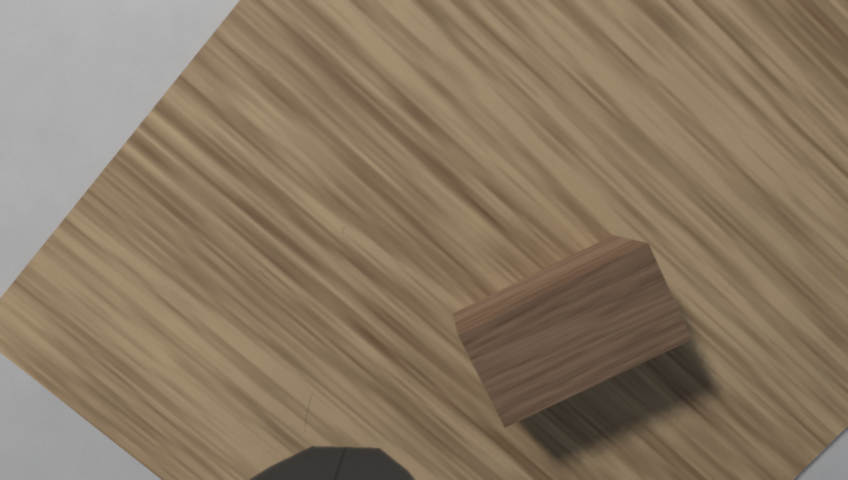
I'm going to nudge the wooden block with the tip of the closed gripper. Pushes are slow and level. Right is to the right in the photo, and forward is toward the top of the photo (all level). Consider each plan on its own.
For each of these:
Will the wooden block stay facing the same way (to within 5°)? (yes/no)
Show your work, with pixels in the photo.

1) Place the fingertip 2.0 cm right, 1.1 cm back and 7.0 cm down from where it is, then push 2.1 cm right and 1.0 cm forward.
Center of mass: (562, 325)
Path: (433, 378) to (491, 350)
Looking along the push, its line passes 0.3 cm left of the center of mass.
That leaves almost no lever to turn it.
Answer: yes

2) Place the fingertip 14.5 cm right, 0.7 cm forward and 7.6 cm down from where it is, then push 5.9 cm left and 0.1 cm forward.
Center of mass: (562, 325)
Path: (772, 323) to (613, 319)
Looking along the push, its line passes 0.1 cm right of the center of mass.
That leaves almost no lever to turn it.
Answer: yes
